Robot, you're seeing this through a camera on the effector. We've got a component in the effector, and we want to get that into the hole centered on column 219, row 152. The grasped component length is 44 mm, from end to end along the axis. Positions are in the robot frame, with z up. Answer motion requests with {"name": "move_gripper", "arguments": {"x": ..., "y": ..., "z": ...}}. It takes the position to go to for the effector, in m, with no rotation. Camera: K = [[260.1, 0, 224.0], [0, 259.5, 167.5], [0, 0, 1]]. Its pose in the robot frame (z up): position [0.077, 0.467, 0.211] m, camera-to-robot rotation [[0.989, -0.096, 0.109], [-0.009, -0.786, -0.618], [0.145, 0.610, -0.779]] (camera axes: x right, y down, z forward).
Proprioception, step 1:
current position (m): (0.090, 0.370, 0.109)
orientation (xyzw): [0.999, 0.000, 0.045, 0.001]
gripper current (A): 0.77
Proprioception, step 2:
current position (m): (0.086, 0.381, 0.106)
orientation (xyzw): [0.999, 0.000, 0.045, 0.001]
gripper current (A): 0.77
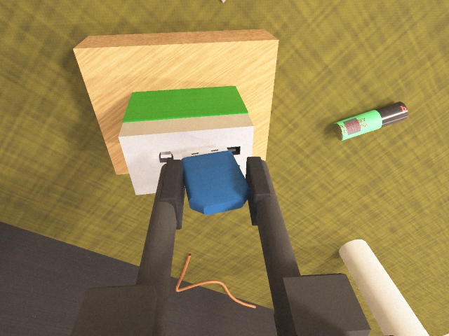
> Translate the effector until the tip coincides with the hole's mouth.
{"name": "move_gripper", "arguments": {"x": 0.096, "y": 0.375, "z": 0.098}}
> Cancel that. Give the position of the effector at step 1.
(0.090, 0.370, 0.109)
